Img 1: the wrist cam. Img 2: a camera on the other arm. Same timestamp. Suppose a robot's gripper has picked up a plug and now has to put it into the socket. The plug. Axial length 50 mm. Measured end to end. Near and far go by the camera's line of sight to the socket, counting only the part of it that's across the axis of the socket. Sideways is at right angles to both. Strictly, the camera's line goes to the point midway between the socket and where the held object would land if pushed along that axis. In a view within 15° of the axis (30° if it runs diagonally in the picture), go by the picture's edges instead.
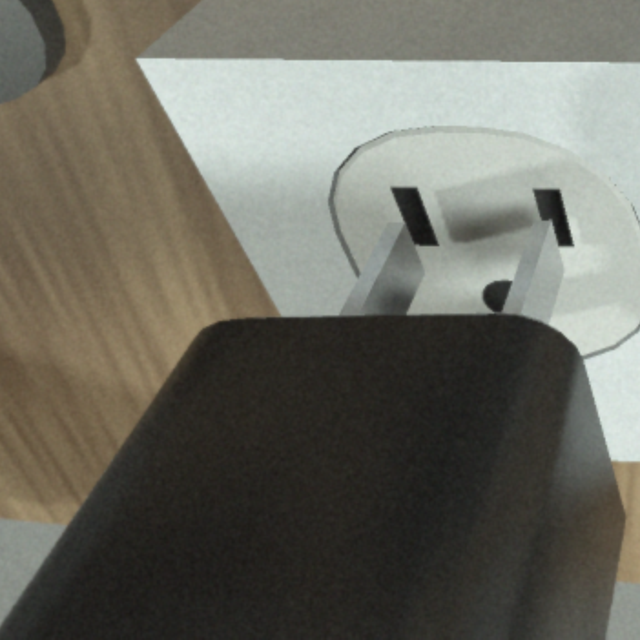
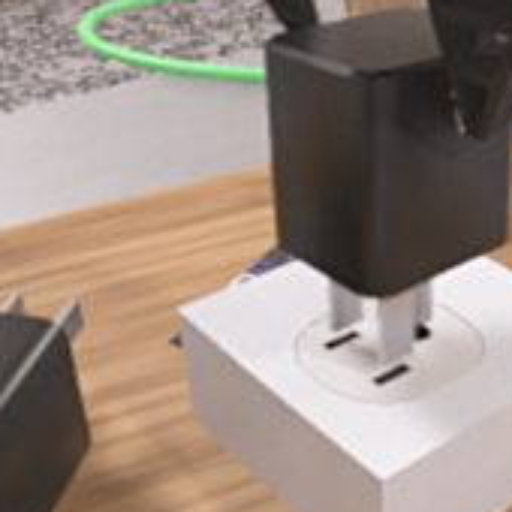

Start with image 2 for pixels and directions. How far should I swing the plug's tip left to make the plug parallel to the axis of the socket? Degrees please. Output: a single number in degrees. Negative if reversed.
1

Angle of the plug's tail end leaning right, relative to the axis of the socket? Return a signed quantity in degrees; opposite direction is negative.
-1

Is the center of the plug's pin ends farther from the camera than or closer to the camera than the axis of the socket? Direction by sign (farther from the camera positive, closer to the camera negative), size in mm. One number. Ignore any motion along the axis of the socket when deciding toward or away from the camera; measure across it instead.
0.7

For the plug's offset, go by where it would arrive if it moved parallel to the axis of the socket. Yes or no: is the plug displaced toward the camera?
No

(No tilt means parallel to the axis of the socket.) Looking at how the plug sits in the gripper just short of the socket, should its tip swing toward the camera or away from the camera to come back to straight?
Its tip should swing 2° away from the camera.

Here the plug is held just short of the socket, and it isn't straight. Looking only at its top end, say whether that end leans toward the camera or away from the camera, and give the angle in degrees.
Away from the camera, 2°

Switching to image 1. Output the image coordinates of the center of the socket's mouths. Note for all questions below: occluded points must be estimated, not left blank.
(497, 257)

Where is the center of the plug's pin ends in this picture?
(493, 283)

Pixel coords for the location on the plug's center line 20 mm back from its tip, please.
(421, 477)

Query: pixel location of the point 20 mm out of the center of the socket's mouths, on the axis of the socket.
(418, 442)

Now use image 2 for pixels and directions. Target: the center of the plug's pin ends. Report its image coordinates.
(394, 331)

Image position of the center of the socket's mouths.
(389, 345)

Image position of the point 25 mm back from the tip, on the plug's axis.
(392, 195)

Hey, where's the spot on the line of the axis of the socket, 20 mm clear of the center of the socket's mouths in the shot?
(390, 241)

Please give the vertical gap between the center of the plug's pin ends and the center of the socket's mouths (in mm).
2.3

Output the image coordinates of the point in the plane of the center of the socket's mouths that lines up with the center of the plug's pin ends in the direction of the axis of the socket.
(394, 342)

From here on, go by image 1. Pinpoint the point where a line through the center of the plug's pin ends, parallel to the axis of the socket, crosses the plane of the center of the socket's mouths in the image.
(500, 265)

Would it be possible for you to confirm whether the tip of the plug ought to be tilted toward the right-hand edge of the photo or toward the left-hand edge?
It ought to be tilted toward the right-hand edge.

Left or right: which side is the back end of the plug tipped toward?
Right
